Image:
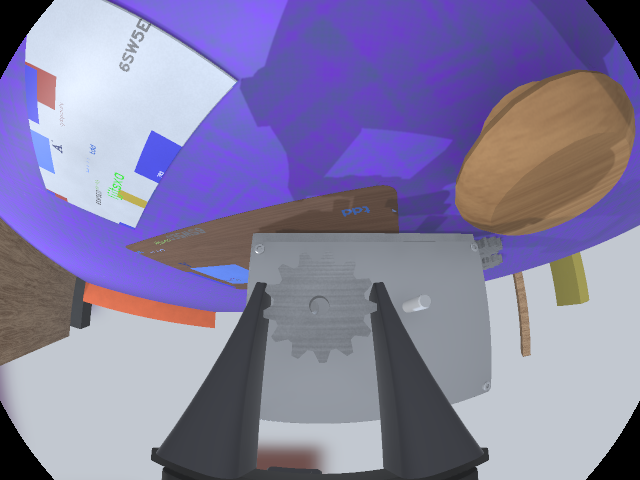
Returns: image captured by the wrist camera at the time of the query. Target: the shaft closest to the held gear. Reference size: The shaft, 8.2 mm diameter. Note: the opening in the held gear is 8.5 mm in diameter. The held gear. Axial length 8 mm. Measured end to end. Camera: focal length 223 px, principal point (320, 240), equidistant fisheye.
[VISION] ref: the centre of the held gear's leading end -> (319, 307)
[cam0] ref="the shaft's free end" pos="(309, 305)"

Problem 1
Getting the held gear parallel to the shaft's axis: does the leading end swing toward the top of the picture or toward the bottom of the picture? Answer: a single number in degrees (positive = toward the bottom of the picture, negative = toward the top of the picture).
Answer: 0
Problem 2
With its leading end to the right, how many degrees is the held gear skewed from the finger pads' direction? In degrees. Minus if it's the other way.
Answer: 2
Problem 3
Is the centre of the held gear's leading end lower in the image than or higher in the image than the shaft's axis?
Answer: lower
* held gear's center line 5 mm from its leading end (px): (319, 306)
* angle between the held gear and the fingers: 65°
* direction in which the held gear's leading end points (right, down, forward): [0.03, 0.38, 0.93]
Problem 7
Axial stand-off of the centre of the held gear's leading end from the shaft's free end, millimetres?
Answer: Unclear from nearly end-on: probably 1 to 13 mm. A look from the side would help.
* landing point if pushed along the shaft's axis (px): (319, 308)
